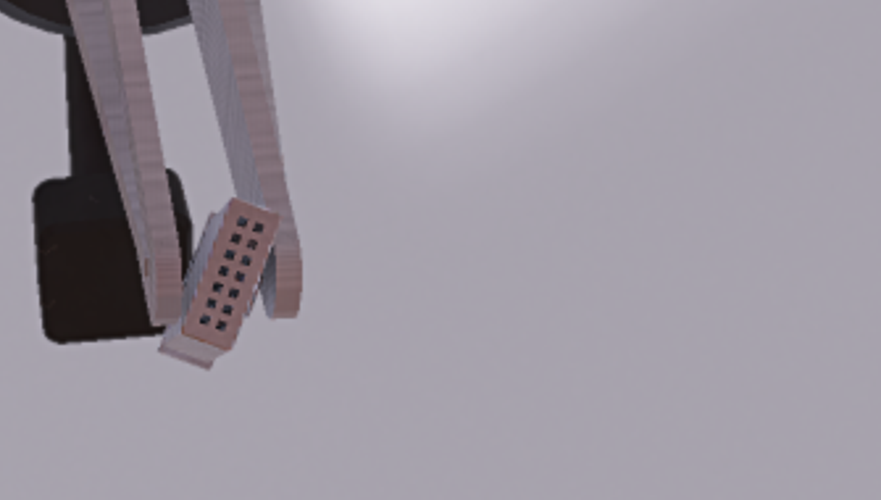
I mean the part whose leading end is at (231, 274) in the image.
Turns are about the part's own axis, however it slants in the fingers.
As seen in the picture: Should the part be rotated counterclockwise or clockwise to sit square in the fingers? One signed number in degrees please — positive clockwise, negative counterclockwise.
-23.3
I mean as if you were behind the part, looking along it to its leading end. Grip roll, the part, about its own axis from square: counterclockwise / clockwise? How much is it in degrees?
Counterclockwise, 23.3°
